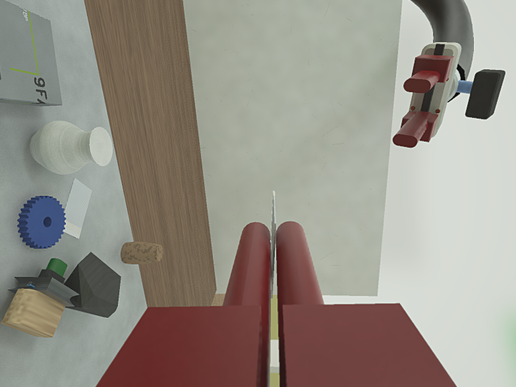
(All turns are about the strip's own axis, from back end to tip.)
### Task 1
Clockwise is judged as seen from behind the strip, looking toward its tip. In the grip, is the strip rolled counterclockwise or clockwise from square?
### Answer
Clockwise

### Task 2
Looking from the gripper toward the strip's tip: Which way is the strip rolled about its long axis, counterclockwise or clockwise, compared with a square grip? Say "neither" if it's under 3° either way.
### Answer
Clockwise

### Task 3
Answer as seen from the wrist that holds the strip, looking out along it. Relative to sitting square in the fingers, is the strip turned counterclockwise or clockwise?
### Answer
Clockwise
